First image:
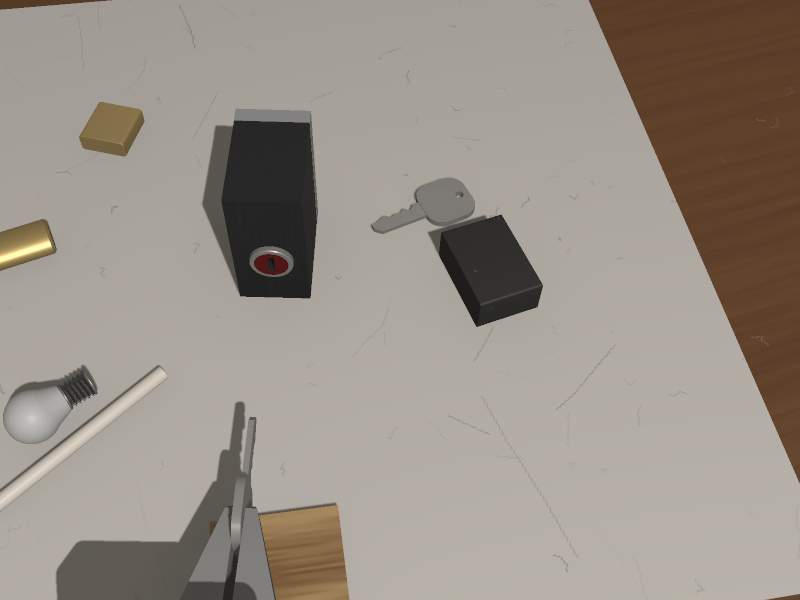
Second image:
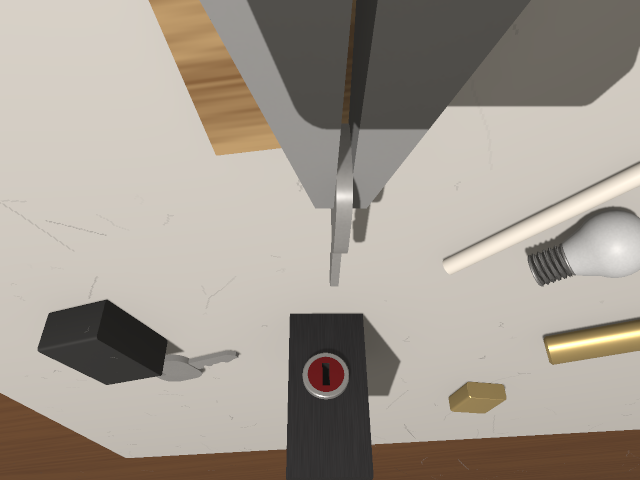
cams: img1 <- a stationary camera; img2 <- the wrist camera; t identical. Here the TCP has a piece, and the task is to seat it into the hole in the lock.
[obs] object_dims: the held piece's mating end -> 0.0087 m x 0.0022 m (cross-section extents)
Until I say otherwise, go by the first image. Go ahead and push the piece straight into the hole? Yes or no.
Yes. It's lined up and straight, so guide it straight in.
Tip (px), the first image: (253, 418)
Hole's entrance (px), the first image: (271, 264)
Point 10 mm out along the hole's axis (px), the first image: (269, 283)
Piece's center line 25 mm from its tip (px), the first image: (246, 479)
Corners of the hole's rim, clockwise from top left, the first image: (266, 257), (273, 258), (275, 271), (268, 271)
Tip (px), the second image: (333, 278)
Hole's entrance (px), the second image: (325, 374)
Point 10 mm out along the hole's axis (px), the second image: (326, 364)
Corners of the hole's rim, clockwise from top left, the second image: (322, 362), (329, 362), (329, 385), (322, 385)
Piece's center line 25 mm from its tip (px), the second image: (337, 226)
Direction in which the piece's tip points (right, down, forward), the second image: [-0.02, 0.58, 0.82]
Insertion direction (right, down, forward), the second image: [-0.02, 0.58, 0.81]
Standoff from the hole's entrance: 73.0 mm
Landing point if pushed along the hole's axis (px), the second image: (326, 374)
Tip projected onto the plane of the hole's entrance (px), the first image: (270, 264)
